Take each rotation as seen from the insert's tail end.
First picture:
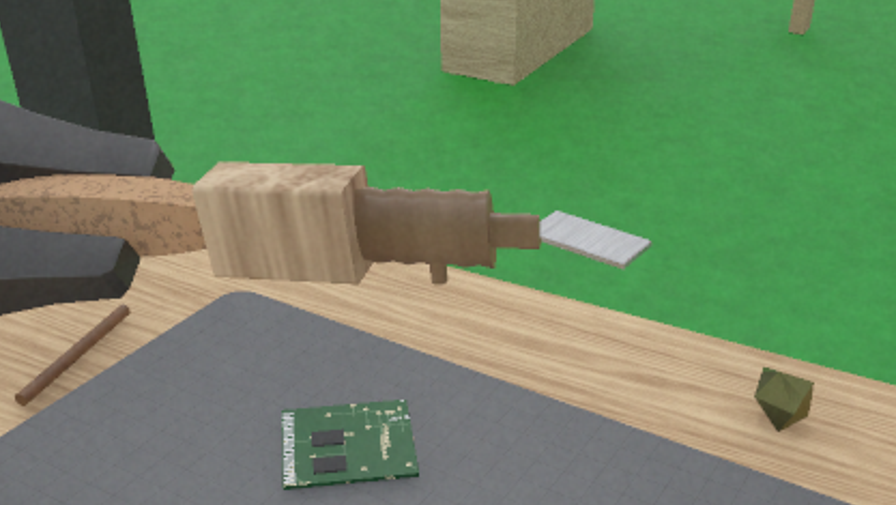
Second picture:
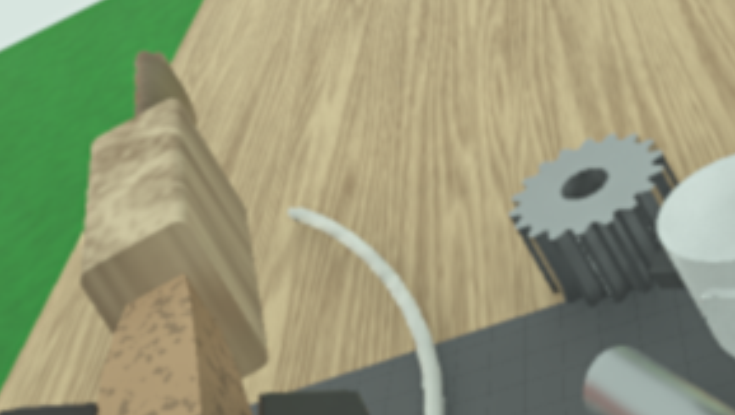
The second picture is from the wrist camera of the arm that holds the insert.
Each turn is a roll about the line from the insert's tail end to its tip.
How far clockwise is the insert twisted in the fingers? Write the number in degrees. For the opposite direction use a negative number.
-28
